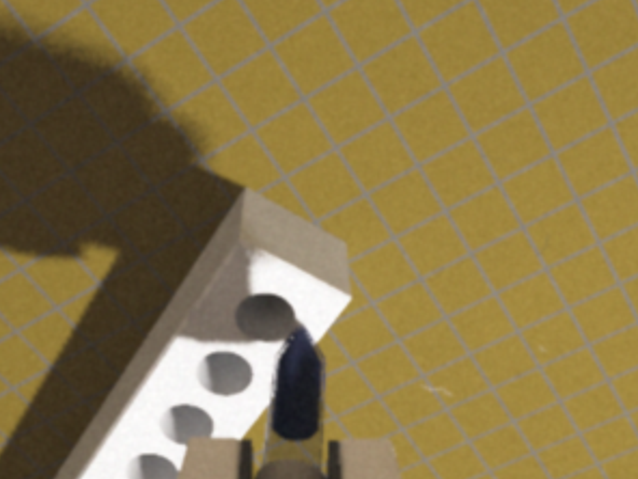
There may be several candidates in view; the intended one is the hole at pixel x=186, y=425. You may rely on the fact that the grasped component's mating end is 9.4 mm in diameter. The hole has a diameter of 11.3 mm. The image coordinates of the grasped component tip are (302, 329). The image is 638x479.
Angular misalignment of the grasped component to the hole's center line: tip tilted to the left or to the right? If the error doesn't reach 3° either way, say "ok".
ok
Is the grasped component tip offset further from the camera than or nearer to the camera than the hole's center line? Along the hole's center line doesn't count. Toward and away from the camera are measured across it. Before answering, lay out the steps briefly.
Tip at (302, 329), hole at (186, 425)
Gap along the axis ≈ 0.3 mm
Pushed straight in, it lands at (302, 328)
Its miss has a component of 105.9 px nearer to the camera
Scale that way ≈ 4.08 px/mm
Offset = 105.9 / 4.08 = 26.0 mm
Answer: nearer
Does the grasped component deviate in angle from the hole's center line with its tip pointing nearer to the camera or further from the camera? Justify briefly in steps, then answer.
Tip at (302, 329)
30 mm back along its center line: (292, 460)
If it were straight, that would be at (302, 442)
The difference has a component of 20.0 px further from the camera
At about 4.76 px/mm, that's 20.0 / 4.76 = 4.2 mm
Its rear end leans asin(4.2 / 30) = 8° that way, so its tip points nearer to the camera
Answer: nearer
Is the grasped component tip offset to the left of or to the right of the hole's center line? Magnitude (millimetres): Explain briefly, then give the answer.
Tip at (302, 329), hole at (186, 425)
Gap along the axis ≈ 0.3 mm
Pushed straight in, it lands at (302, 328)
Its miss has a component of 106.0 px to the right
Scale that way ≈ 5.2 px/mm
Offset = 106.0 / 5.2 = 20.4 mm
Answer: right, 20.4 mm
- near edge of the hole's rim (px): (187, 403)
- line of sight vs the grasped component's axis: 43°
